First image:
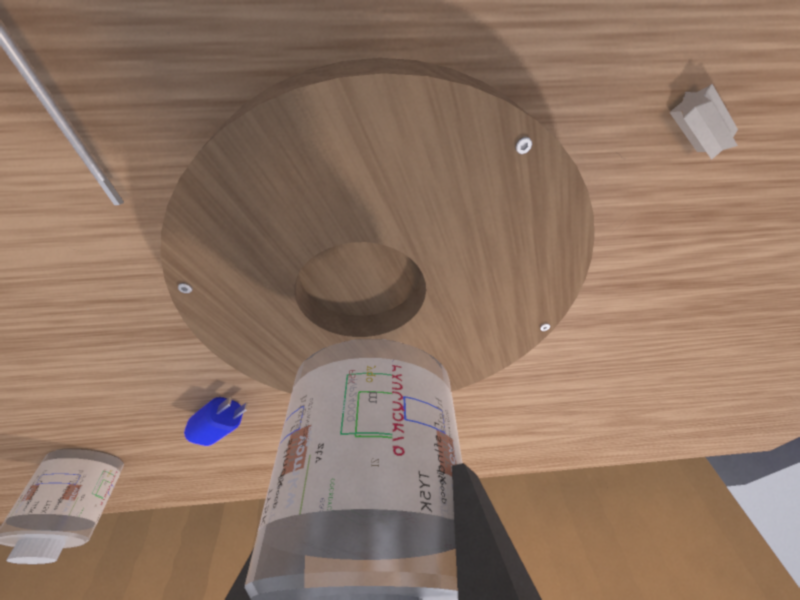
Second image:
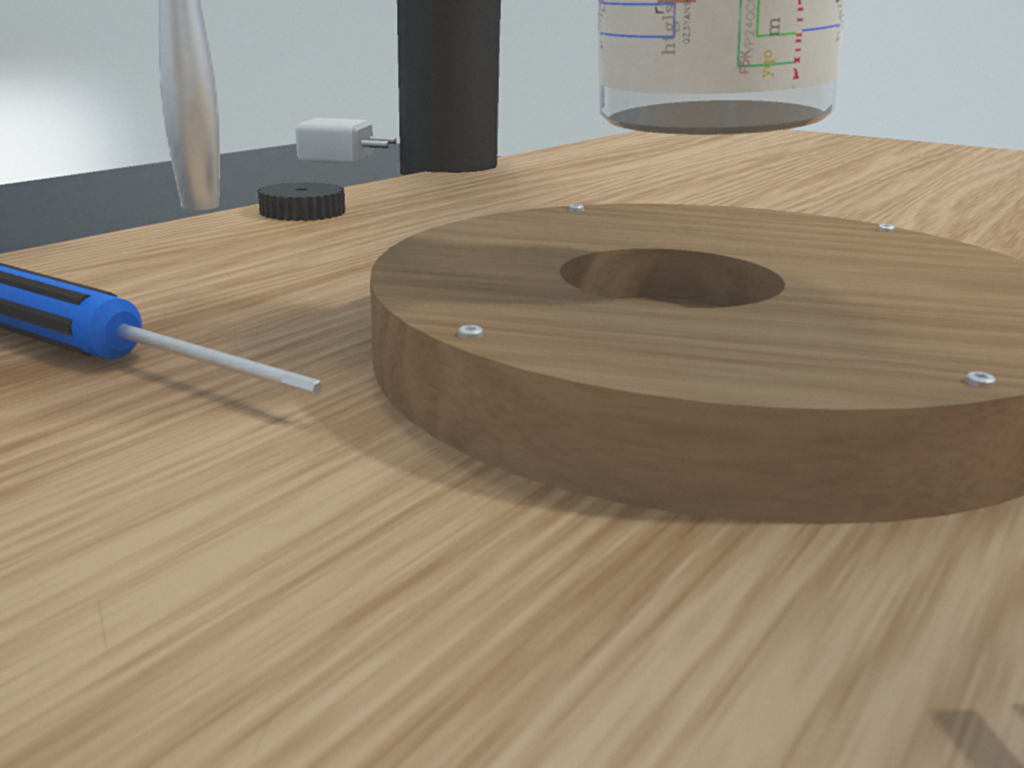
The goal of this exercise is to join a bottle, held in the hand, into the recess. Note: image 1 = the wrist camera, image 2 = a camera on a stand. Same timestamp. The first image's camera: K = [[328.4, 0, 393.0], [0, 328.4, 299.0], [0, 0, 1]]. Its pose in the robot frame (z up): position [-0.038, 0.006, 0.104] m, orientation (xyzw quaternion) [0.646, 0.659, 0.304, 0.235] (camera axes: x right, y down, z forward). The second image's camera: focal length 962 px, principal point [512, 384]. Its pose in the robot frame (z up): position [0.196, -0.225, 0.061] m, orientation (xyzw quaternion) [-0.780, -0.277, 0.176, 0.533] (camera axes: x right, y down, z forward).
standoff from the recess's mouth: 43.1 mm
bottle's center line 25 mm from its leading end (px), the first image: [370, 447]
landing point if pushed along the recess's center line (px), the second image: [699, 276]
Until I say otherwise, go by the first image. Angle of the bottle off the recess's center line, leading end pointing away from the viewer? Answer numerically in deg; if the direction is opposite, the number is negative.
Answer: +2
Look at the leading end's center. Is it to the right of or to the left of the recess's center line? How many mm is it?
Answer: right, 3.7 mm
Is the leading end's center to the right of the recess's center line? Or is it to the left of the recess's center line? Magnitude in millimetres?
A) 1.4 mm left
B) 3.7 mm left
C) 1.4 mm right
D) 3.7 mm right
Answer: D
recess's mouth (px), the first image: [361, 296]
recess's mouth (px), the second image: [670, 275]
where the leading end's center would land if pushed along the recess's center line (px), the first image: [369, 306]
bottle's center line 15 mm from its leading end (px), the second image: [717, 54]
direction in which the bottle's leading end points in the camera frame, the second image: [0.05, 0.91, 0.41]
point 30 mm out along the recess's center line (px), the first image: [362, 347]
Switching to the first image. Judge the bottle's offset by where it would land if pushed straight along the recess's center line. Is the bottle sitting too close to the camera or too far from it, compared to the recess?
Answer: Too far
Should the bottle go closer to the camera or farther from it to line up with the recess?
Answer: Closer
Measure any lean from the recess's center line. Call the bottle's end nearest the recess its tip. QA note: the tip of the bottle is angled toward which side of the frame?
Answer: Right
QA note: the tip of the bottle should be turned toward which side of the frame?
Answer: Left
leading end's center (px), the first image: [373, 384]
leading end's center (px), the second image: [714, 115]
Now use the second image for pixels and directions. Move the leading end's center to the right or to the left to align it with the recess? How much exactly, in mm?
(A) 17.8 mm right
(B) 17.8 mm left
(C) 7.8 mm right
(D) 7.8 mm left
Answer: D
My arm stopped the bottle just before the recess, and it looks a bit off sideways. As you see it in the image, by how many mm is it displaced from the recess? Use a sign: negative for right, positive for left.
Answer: -7.8 mm
